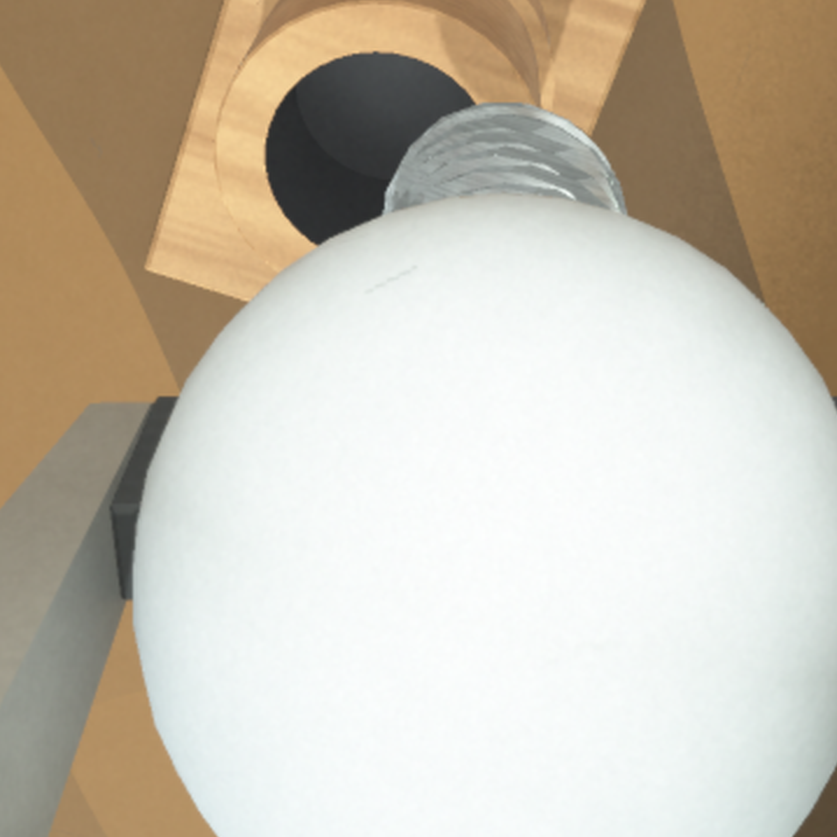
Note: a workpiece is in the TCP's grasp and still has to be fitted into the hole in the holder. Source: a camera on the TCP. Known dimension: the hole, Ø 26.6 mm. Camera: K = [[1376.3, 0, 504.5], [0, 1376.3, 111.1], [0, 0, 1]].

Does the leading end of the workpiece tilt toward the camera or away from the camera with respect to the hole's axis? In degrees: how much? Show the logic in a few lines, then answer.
If it were straight, the workpiece would be seen about 24° from end-on
It's seen about 25° from end-on
Its rear end leans 25 - 24 = 1° away from the camera, so its leading end points toward the camera
=> Toward, 1°

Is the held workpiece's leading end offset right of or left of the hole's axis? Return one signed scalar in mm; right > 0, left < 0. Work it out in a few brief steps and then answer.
Leading end at (504, 209), hole at (379, 161)
Gap along the axis ≈ 11.7 mm
Pushed straight in, it lands at (504, 167)
Its miss has a component of 124.9 px right
Scale that way ≈ 8.65 px/mm
Offset = 124.9 / 8.65 = 14.4 mm
=> 14.4

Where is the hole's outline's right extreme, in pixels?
(493, 172)

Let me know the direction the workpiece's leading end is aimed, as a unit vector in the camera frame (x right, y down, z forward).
[0.00, -0.36, 0.93]
